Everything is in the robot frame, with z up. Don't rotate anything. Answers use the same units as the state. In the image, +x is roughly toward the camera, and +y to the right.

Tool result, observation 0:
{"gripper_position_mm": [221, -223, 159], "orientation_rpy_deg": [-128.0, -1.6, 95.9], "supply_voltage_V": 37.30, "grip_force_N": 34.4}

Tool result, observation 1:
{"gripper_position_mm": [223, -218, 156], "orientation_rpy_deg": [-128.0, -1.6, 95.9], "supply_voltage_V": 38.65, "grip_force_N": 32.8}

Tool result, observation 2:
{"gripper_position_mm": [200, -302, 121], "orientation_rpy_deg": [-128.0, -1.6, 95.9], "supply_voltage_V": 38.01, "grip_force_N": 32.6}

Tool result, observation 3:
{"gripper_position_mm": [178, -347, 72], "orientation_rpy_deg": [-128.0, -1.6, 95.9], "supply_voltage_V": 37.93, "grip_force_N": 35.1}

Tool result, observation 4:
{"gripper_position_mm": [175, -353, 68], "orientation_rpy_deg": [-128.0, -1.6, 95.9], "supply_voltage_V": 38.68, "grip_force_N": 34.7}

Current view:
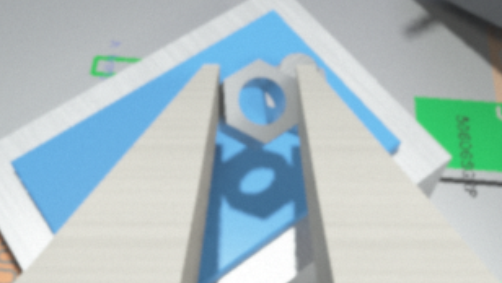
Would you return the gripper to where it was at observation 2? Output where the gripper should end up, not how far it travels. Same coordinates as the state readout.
[200, -302, 121]
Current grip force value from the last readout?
34.7 N
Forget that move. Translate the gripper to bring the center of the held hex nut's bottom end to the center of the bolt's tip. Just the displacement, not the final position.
[-19, 10, -9]
